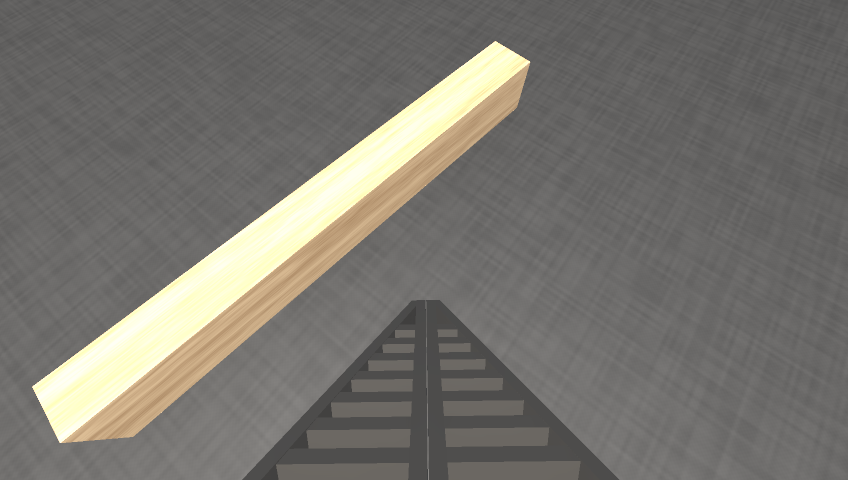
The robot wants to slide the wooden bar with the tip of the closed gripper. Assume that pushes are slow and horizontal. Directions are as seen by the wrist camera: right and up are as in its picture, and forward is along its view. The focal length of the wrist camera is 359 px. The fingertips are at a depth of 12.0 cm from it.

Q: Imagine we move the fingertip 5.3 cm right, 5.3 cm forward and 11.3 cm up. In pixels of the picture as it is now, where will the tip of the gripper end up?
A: (534, 58)

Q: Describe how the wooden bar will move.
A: It slides along with almost no turn.
